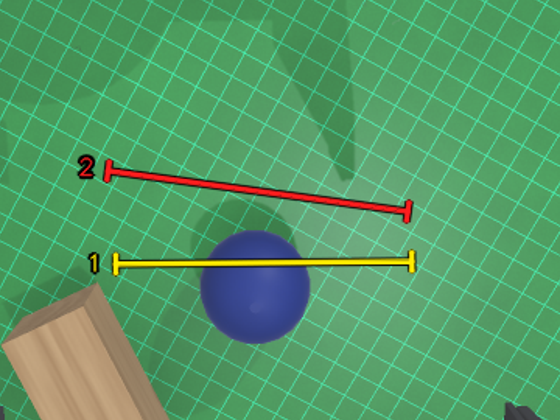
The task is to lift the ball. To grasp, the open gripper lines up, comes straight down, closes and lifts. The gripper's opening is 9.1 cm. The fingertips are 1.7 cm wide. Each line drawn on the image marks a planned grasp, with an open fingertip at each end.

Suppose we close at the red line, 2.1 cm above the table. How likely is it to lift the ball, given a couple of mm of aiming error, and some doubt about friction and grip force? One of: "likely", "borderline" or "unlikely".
unlikely
